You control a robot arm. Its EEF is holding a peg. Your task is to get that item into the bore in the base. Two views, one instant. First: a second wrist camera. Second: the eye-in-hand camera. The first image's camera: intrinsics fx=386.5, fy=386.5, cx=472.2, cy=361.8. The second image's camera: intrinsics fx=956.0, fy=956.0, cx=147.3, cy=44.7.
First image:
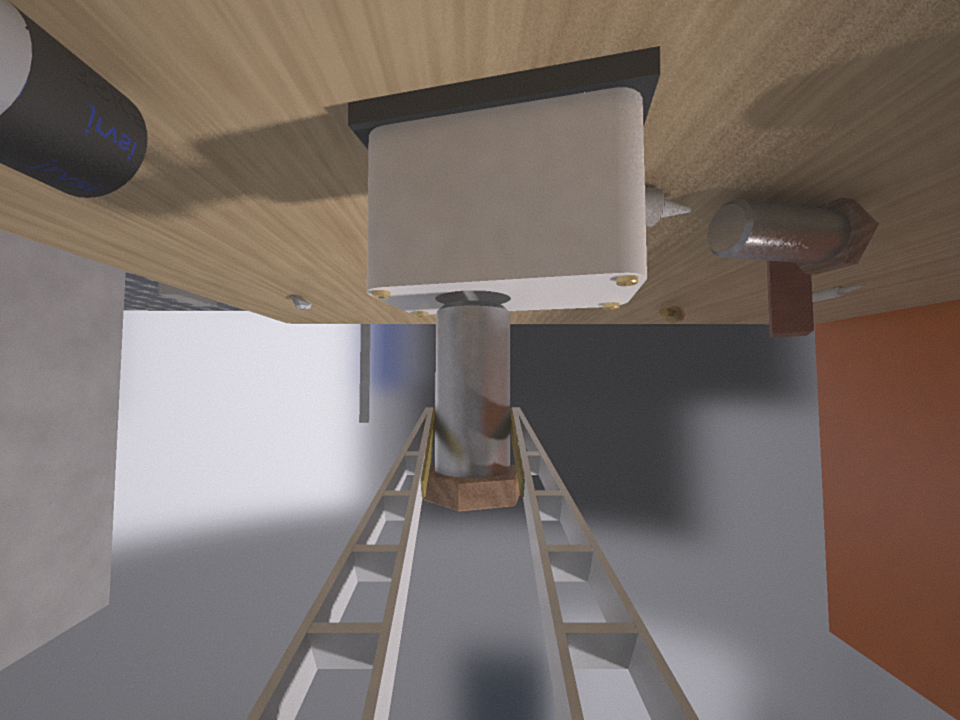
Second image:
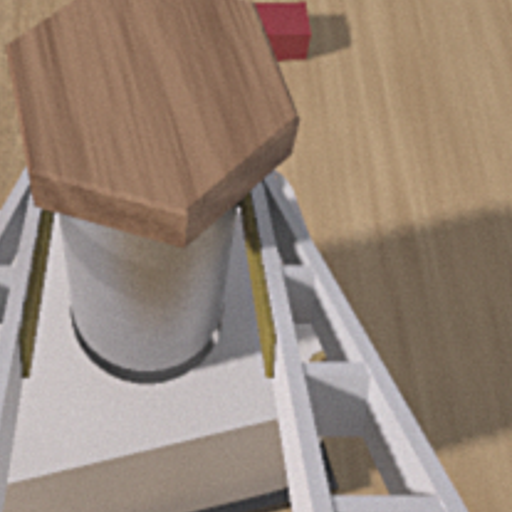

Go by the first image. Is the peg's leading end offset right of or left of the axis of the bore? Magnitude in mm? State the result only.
0.0 mm
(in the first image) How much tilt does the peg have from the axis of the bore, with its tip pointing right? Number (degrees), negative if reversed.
0
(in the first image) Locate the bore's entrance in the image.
(473, 299)
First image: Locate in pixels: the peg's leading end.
(473, 307)
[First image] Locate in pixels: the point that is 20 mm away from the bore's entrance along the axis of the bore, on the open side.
(473, 358)
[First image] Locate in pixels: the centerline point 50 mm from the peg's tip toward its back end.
(472, 456)
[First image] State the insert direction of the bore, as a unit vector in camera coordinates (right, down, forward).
[0.00, -1.00, 0.05]
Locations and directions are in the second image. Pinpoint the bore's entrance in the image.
(147, 307)
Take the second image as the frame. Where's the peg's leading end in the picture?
(146, 300)
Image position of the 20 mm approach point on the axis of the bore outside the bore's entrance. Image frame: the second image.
(147, 254)
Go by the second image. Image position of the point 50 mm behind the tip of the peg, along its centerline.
(148, 138)
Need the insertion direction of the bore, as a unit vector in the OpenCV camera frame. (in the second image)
[0.00, 0.62, 0.79]
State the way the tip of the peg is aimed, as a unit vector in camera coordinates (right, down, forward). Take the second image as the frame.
[0.00, 0.62, 0.79]
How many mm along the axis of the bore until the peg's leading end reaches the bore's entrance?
2.7 mm
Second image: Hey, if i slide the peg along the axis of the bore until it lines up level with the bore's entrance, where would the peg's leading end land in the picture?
(146, 307)
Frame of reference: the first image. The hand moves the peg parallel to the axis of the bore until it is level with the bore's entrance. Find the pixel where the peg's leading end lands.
(473, 299)
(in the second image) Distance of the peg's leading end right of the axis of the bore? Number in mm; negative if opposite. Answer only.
0.0
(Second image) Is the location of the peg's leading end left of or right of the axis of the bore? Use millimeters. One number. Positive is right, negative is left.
0.0
